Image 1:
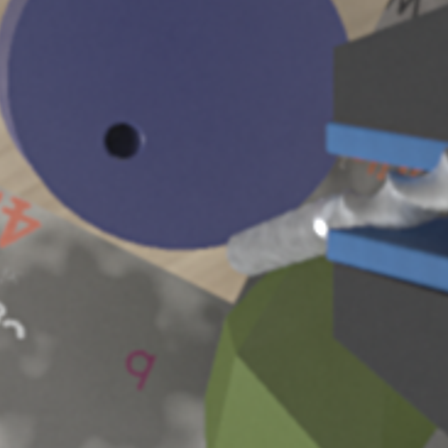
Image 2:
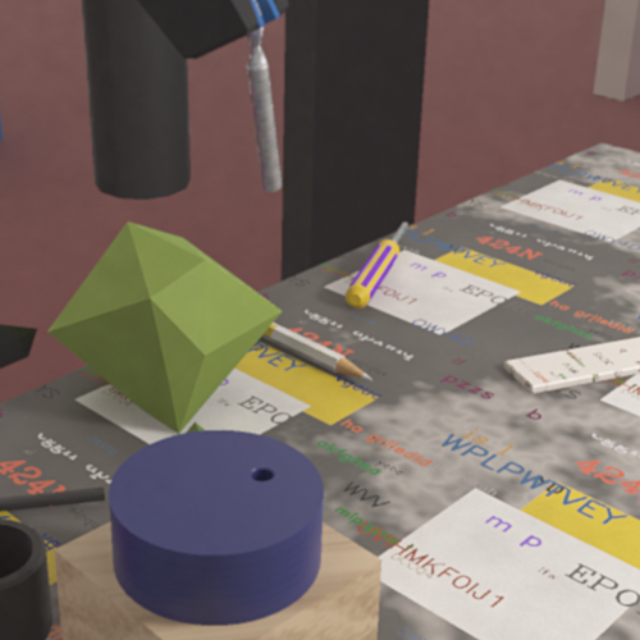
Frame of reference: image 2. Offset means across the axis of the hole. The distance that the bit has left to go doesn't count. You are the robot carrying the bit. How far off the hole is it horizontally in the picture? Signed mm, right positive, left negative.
+2 mm

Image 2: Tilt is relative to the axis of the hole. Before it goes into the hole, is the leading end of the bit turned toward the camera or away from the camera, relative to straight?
away

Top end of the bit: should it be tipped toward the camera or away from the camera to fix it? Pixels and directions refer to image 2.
away

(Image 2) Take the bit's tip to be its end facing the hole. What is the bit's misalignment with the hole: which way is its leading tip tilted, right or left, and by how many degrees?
Right, 6 degrees
